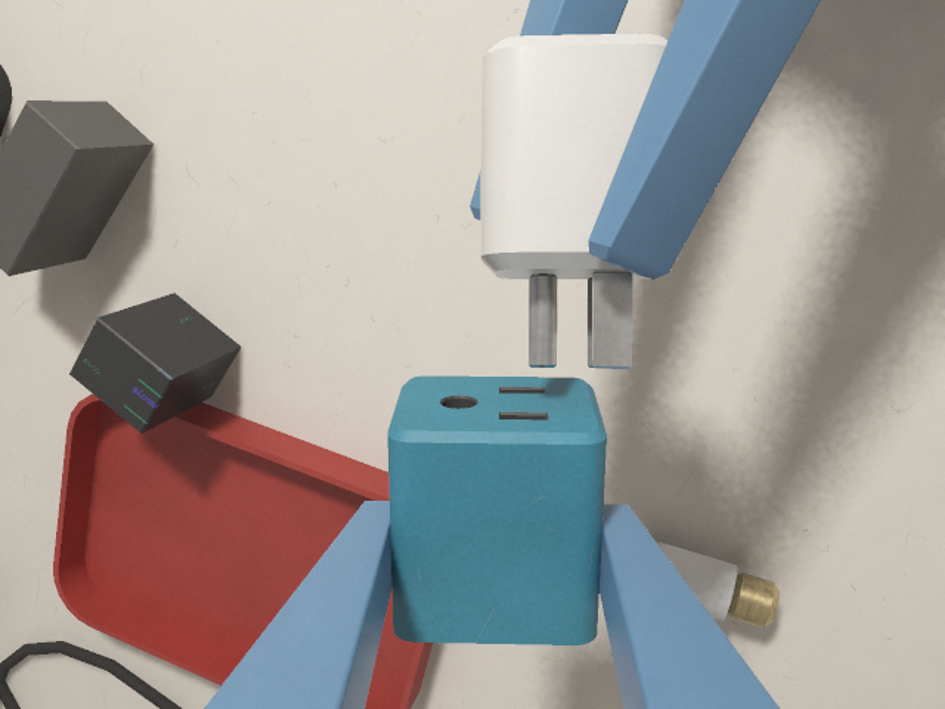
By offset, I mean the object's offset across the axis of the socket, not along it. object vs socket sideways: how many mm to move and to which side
14.3 mm, left
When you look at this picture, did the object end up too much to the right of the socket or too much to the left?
right
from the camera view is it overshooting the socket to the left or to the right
to the right
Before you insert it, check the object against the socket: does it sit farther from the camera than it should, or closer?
Closer
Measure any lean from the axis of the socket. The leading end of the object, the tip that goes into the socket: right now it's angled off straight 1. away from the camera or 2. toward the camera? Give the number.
2
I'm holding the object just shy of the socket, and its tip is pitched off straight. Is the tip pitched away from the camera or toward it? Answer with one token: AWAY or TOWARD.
TOWARD
